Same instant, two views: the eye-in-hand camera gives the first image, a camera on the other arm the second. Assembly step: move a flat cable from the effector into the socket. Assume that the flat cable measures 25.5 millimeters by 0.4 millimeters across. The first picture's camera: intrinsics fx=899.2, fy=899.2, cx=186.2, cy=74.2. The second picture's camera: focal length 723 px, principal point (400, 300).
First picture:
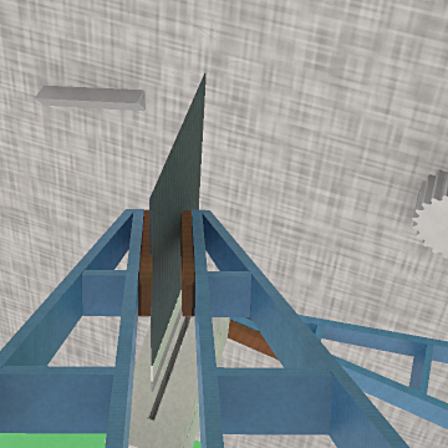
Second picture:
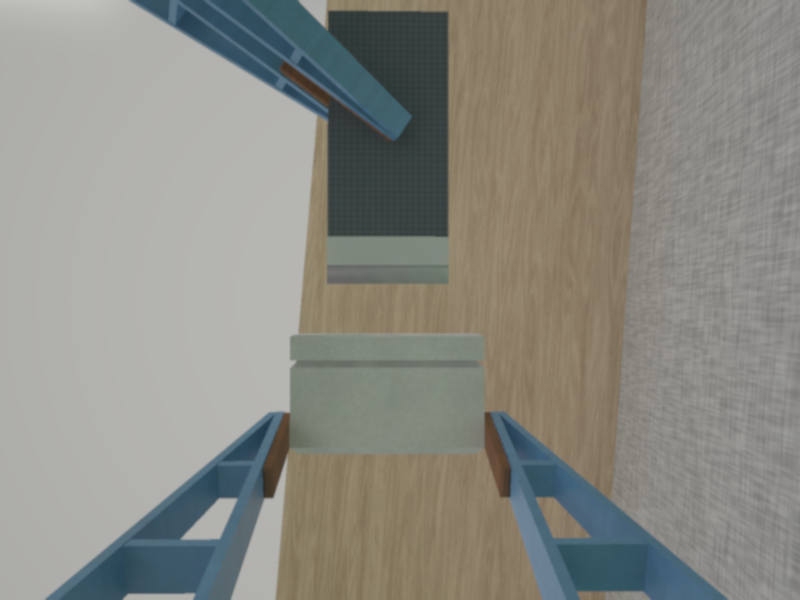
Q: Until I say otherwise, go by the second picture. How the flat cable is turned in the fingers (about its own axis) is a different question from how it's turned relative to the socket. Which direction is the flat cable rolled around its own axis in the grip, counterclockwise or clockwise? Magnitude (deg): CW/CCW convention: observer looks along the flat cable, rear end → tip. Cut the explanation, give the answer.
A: 18.2° clockwise
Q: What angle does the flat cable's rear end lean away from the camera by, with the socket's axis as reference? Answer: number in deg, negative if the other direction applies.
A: 0.1
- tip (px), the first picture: (174, 330)
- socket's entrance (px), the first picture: (173, 357)
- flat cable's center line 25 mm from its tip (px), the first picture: (176, 258)
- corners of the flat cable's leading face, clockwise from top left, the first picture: (192, 278), (194, 278), (154, 388), (152, 388)
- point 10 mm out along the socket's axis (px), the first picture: (174, 332)
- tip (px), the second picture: (387, 284)
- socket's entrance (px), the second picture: (387, 334)
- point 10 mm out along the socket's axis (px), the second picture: (387, 286)
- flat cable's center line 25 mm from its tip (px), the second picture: (388, 165)
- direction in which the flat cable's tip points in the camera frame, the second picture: [0.00, 1.00, -0.02]
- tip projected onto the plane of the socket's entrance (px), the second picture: (387, 334)
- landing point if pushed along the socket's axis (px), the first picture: (173, 357)
